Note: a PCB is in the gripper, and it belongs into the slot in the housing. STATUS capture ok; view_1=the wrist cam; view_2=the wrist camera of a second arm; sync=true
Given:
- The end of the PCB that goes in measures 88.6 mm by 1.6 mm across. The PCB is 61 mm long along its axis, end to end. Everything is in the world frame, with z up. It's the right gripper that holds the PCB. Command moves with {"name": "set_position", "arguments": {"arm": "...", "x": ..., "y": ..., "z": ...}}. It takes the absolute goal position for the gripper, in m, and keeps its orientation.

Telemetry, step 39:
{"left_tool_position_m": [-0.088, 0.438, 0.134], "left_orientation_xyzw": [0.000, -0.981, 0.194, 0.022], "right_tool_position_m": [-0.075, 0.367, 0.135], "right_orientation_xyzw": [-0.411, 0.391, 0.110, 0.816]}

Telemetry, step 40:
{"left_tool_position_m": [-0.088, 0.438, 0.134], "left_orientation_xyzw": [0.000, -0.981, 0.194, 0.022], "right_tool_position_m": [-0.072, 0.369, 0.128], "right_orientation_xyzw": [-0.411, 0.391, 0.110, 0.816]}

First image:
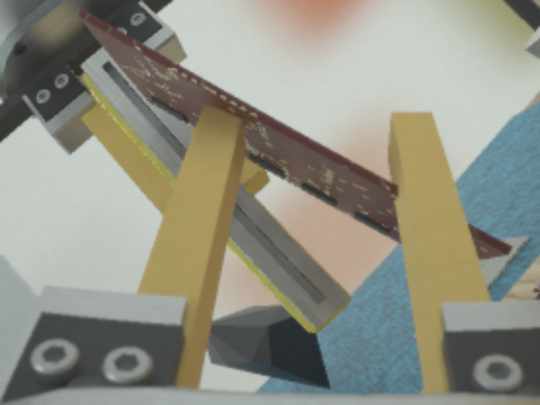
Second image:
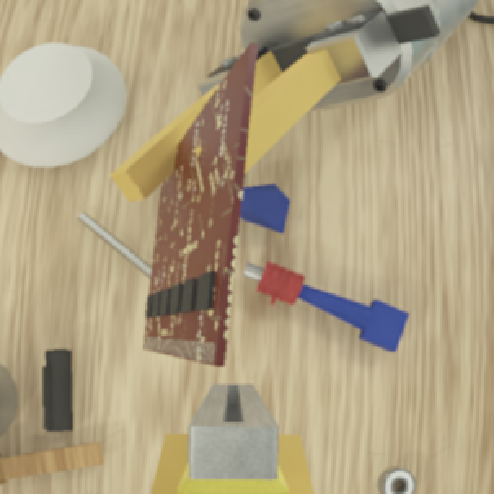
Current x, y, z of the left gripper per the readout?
[-0.088, 0.438, 0.134]
